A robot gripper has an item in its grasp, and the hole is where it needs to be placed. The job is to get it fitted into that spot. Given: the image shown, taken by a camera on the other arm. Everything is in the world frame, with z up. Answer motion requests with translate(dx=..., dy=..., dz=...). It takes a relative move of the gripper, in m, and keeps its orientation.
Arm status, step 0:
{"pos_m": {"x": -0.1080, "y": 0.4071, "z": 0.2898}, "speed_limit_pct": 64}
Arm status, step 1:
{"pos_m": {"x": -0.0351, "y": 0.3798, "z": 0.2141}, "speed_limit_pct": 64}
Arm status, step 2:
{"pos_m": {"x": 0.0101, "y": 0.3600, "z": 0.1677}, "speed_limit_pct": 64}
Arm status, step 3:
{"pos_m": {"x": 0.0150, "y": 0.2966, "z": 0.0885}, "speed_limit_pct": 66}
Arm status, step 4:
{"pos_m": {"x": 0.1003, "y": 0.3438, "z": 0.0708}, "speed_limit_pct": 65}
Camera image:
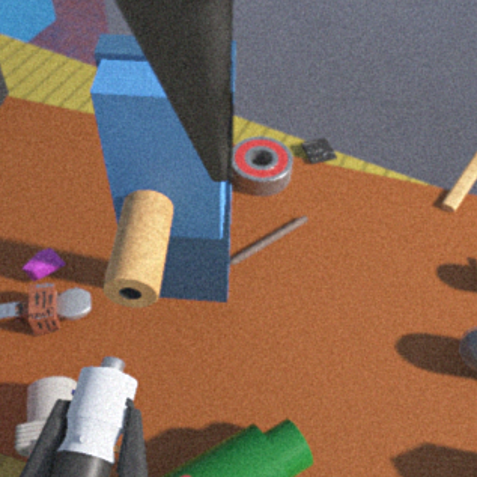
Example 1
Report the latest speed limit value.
65%
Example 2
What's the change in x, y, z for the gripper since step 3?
{"x": 0.0853, "y": 0.0472, "z": -0.0177}
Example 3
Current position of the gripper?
{"x": 0.1003, "y": 0.3438, "z": 0.0708}
